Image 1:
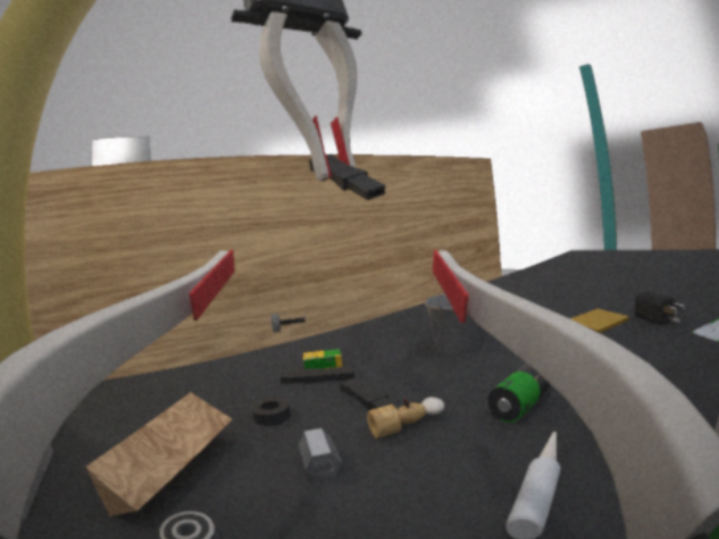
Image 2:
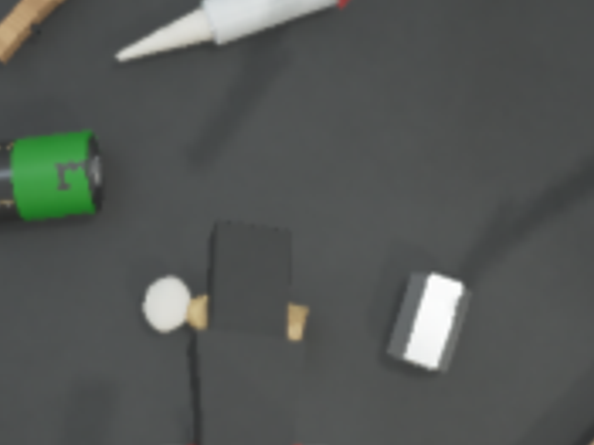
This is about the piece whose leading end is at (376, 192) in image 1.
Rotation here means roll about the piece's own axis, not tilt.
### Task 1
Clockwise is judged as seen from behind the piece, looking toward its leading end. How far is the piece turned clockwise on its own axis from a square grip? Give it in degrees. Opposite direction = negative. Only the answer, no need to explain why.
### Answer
14.7
